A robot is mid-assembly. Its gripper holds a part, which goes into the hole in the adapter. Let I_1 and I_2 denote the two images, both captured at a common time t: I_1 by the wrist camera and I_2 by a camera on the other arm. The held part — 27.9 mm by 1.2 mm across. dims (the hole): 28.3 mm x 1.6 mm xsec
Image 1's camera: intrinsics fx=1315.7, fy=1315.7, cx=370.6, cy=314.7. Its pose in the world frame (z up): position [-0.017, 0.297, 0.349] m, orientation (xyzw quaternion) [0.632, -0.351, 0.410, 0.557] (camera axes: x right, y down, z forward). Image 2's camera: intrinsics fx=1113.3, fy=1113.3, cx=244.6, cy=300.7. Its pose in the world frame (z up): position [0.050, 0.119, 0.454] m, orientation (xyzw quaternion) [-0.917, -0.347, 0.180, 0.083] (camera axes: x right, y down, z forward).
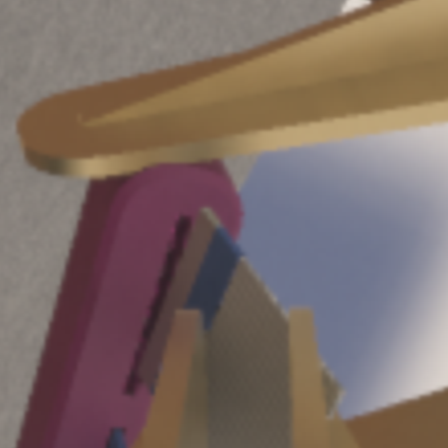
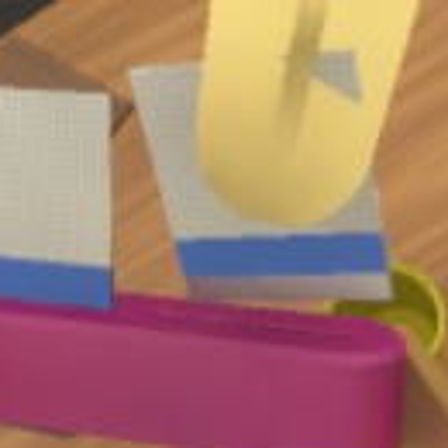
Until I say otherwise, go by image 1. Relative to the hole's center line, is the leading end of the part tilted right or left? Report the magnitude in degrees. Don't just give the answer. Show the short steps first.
Leading end at [171, 293]
20 mm back along its center line: [243, 398]
If it were straight, that would be at [201, 381]
The difference has a component of 35.3 px right
At about 8.4 px/mm, that's 35.3 / 8.4 = 4.2 mm
Its rear end leans asin(4.2 / 20) = 12° that way, so its leading end points left
Answer: 12° left
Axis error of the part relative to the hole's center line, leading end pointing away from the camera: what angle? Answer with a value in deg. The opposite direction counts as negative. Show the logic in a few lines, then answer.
Leading end at [171, 293]
20 mm back along its center line: [243, 398]
If it were straight, that would be at [201, 381]
The difference has a component of 35.3 px away from the camera
At about 6.57 px/mm, that's 35.3 / 6.57 = 5.4 mm
Its rear end leans asin(5.4 / 20) = 16° that way, so its leading end points toward the camera
Answer: -16
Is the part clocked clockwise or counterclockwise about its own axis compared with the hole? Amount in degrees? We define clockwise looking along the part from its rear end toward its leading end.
1° counterclockwise
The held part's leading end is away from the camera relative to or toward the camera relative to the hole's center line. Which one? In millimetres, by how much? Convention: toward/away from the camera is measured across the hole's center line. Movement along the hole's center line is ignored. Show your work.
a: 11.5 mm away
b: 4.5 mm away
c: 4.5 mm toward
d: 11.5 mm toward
Image 1: leading end at [171, 293], hole at [156, 309]
Image 2: leading end at [289, 298], hole at [251, 324]
Let g be the gap along the axis, d the offset away from image 1's camera, and s the offset to the right in image 1
s ≈ 2.5 mm
In image 1 it looks -1.4 mm out along the axis: 0.56 g + 0.83 d - 0.01 s = -1.4
In image 2 it looks 3.5 mm out along the axis: 0.95 g - 0.07 d - 0.3 s = 3.5
Solving: g = 4.1 mm, d = -4.5 mm
Answer: c
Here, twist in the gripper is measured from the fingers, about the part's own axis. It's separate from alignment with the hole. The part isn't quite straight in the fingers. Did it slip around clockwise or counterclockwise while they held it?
It slipped around clockwise, 24 degrees.
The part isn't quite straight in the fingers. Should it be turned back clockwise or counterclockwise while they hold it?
It should be turned back counterclockwise, 24 degrees.
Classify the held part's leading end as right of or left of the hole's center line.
Right
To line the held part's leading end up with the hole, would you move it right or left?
Left
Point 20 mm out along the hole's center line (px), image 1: [184, 395]
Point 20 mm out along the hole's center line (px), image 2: [254, 178]
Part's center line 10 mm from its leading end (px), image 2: [275, 234]
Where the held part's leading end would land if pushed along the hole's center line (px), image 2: [288, 328]
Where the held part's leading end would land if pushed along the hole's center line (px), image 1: [166, 276]
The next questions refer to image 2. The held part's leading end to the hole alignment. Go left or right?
Left
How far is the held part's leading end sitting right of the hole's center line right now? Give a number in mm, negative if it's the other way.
4.9
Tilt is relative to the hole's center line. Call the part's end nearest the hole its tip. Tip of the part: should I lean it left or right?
Left.
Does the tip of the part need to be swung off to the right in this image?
No.
